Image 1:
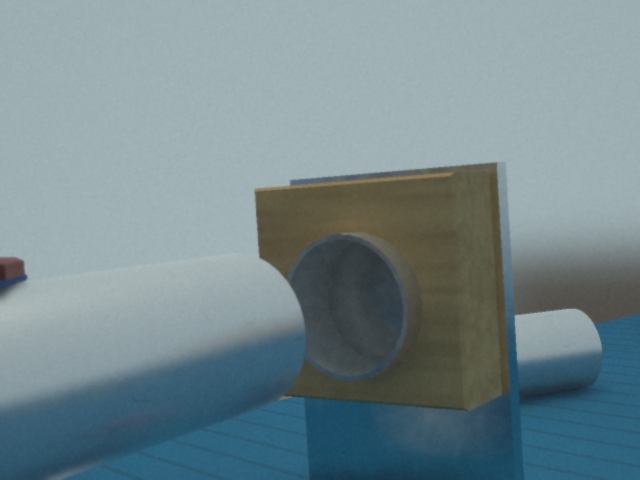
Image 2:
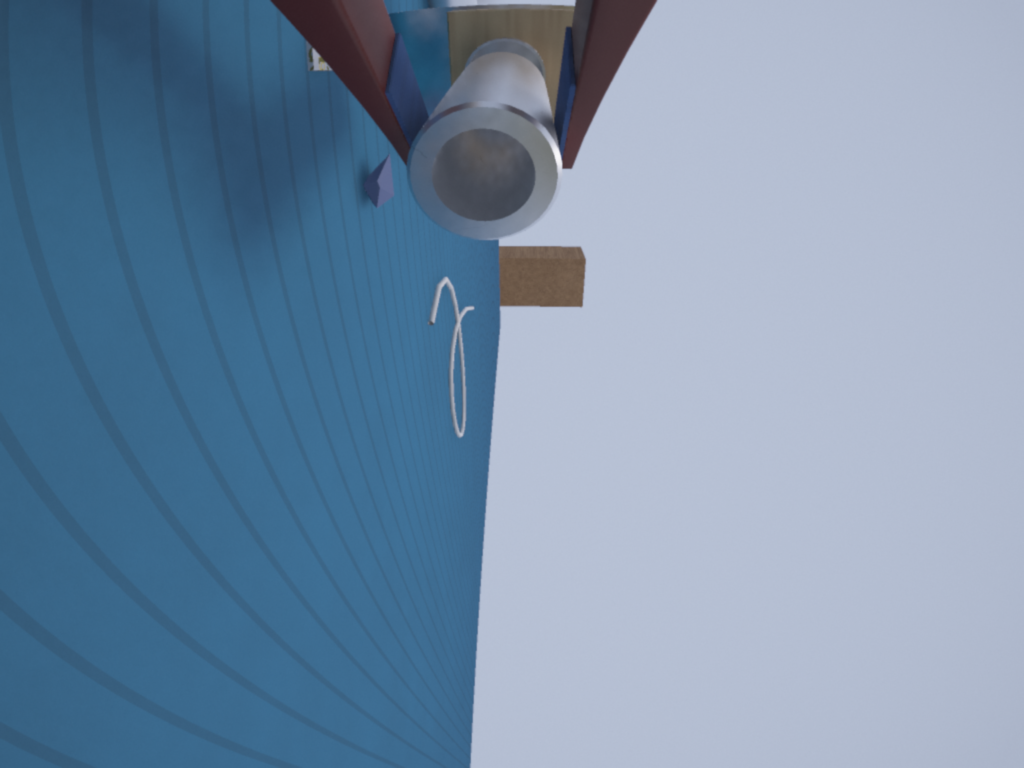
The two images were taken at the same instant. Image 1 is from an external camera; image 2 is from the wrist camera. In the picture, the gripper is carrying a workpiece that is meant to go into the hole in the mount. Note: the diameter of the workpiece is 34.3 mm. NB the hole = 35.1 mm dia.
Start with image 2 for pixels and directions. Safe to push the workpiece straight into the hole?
Yes. It's lined up and straight, so push it straight in.

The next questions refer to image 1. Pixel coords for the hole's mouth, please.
(343, 307)

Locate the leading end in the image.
(242, 330)

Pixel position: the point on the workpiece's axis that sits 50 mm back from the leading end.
(60, 375)

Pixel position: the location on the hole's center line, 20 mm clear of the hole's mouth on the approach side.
(297, 318)

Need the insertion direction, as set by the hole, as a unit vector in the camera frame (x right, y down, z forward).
[0.57, -0.07, 0.82]

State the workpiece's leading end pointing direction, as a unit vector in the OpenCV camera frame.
[0.57, -0.07, 0.82]

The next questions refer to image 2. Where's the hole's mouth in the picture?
(504, 76)

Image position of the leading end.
(501, 93)

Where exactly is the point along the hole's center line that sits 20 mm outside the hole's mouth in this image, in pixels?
(503, 84)

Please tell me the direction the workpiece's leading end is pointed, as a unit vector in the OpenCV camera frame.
[0.01, -0.76, 0.65]

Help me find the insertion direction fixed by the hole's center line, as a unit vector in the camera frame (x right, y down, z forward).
[0.00, -0.76, 0.65]

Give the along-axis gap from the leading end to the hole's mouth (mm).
40.2 mm

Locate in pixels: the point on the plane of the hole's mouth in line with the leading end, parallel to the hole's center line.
(504, 76)

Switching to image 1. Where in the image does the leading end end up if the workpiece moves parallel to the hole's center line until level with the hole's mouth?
(342, 307)
